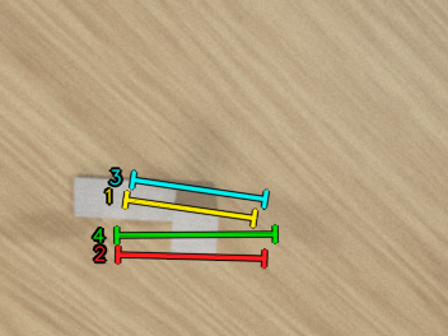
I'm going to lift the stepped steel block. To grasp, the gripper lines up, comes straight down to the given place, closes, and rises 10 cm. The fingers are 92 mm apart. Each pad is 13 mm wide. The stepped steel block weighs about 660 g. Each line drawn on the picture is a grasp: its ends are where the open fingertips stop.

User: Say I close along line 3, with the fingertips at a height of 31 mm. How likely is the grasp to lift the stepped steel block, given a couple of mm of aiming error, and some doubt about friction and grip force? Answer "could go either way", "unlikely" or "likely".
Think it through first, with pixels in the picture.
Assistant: Open fingertips: (133, 179) and (265, 199)
Way in: clear.
The fingers overlap it by 42 mm from their tips.
Width at the pads: 27 mm
Once gripped, the pads press on it head-on.
Weight: about 660 g
Center of mass: (172, 209), 22 mm horizontally from the middle of where it's gripped
The pads can hold that.
Answer: likely
